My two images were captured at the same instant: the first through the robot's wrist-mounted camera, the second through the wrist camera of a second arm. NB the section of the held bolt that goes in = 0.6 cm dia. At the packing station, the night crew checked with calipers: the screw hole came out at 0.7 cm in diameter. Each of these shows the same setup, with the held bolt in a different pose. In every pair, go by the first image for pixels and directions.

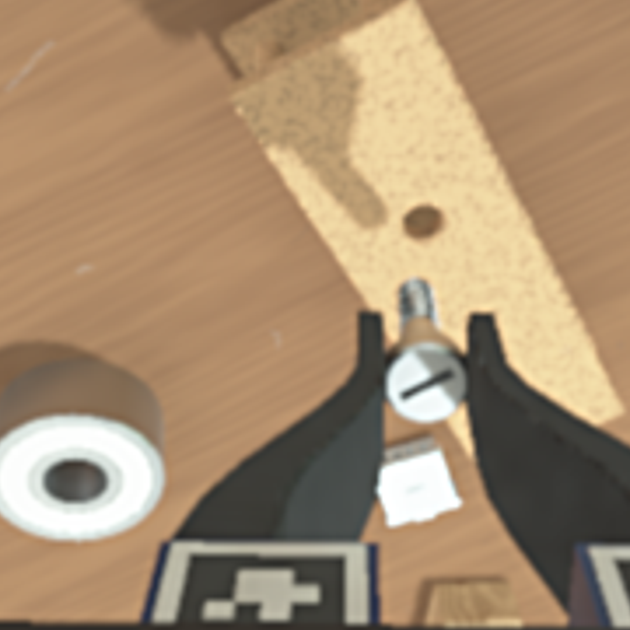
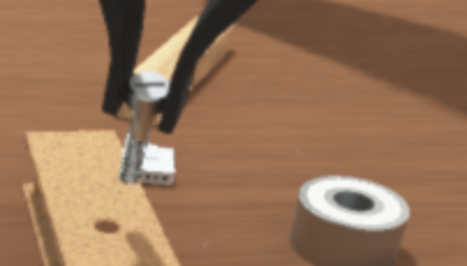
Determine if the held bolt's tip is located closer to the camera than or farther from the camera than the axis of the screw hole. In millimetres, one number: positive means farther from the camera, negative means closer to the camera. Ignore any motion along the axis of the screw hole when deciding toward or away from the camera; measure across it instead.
+2.3
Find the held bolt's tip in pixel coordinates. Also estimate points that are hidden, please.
[415, 293]
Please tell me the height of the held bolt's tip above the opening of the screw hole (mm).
14.2 mm

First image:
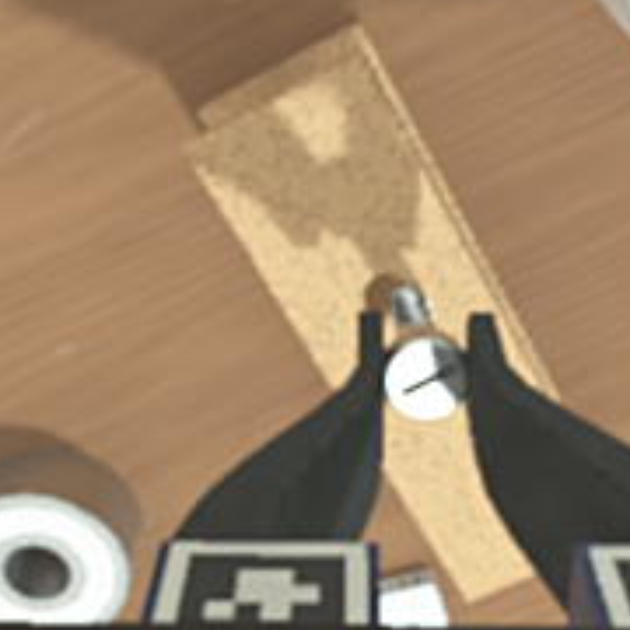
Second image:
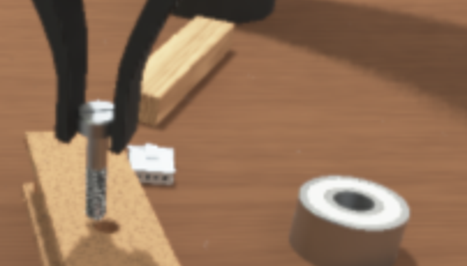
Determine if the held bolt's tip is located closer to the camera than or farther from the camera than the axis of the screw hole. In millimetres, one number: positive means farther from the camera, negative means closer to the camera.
+0.4
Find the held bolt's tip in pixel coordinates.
[409, 304]
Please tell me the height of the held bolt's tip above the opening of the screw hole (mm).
2.8 mm

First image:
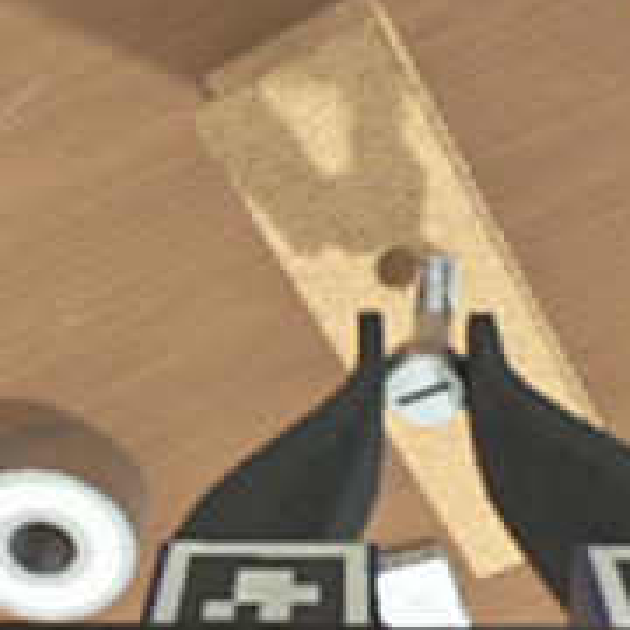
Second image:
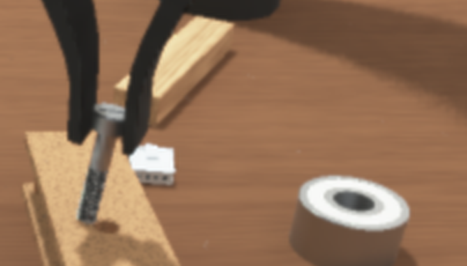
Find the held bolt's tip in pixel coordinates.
[438, 269]
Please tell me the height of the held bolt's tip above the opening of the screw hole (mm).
0.6 mm

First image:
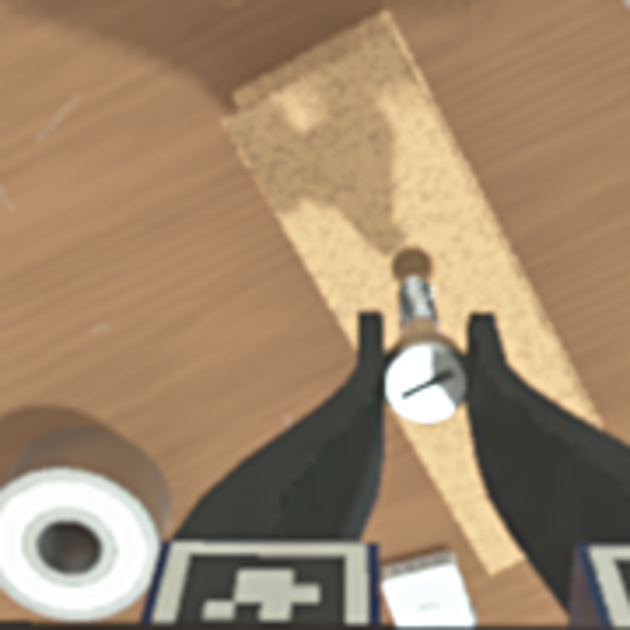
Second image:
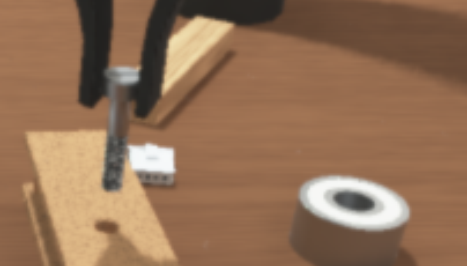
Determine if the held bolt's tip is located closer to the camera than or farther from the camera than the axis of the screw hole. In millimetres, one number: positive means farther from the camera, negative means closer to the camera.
0.0
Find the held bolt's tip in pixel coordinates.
[415, 293]
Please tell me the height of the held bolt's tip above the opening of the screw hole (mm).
12.1 mm
